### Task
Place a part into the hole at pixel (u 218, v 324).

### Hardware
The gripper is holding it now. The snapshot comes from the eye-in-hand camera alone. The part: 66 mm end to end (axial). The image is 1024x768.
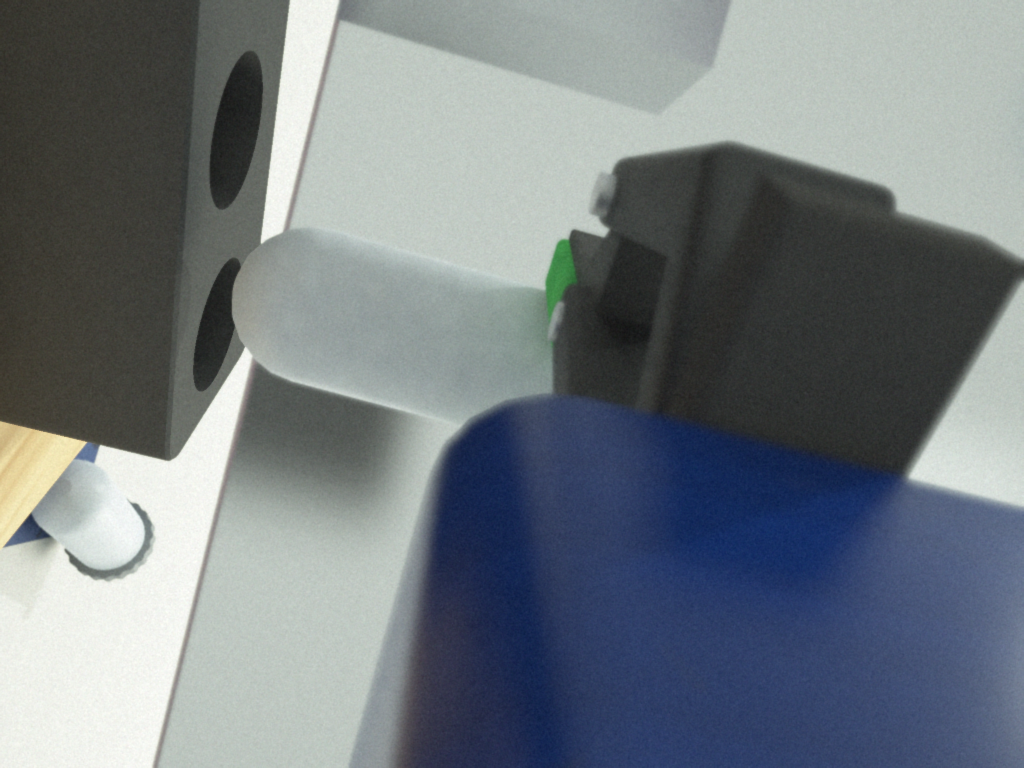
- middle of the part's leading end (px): [238, 285]
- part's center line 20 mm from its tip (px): [368, 321]
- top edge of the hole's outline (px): [236, 257]
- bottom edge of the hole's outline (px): [201, 391]
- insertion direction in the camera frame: [-0.96, -0.25, -0.10]
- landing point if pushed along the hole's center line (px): [191, 272]
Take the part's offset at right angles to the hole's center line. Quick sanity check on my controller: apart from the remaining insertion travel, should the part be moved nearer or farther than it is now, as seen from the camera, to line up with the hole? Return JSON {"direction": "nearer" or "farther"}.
{"direction": "farther"}
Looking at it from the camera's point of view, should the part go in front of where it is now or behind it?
behind
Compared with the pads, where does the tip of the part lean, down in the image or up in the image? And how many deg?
0°
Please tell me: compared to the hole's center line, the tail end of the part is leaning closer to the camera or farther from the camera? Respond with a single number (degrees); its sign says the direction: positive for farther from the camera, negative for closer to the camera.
-1
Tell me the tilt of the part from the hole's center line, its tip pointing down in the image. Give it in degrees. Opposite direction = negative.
-1
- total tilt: 1°
